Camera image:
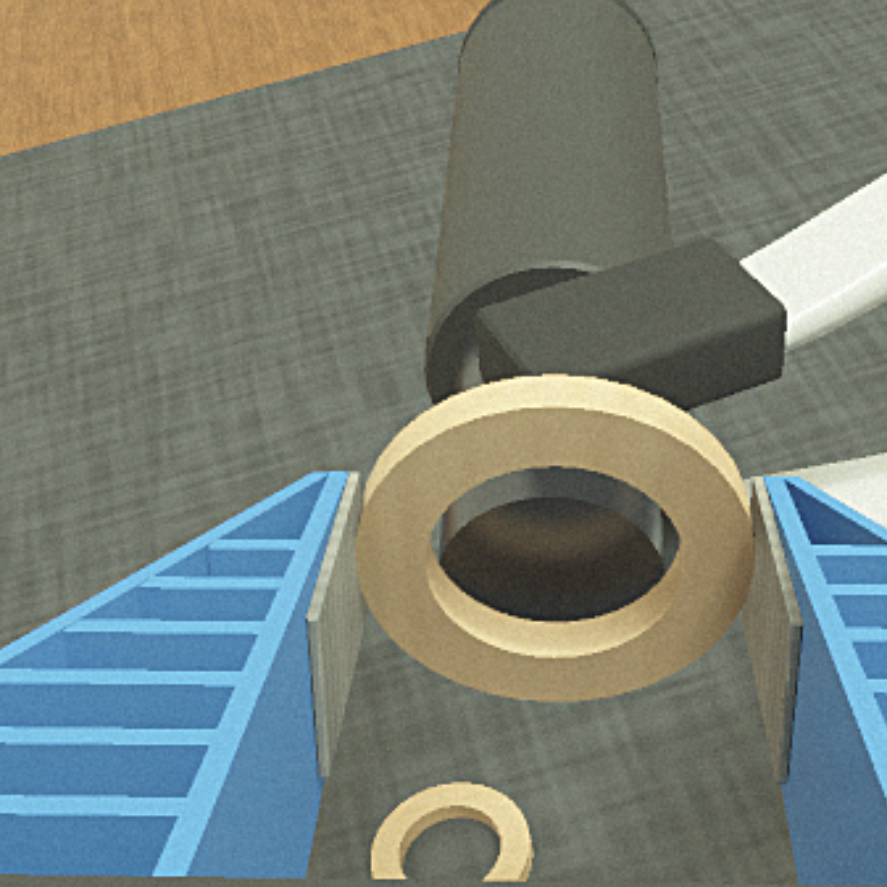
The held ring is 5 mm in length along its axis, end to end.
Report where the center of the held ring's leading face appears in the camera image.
(555, 532)
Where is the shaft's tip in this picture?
(550, 584)
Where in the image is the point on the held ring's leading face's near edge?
(557, 373)
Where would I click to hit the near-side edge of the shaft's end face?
(551, 497)
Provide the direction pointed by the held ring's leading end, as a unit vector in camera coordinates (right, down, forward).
[0.02, -0.68, 0.73]
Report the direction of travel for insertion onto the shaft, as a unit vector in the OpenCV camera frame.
[0.02, -0.68, 0.73]
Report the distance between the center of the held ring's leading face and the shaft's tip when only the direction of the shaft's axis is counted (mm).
4.9 mm
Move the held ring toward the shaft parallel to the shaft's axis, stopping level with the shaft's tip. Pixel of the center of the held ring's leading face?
(555, 499)
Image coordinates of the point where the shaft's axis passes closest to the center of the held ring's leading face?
(550, 618)
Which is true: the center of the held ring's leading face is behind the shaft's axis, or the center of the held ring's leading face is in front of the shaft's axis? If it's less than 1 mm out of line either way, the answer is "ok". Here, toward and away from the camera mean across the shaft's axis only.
in front
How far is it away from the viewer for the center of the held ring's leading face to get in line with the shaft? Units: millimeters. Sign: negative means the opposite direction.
11.4
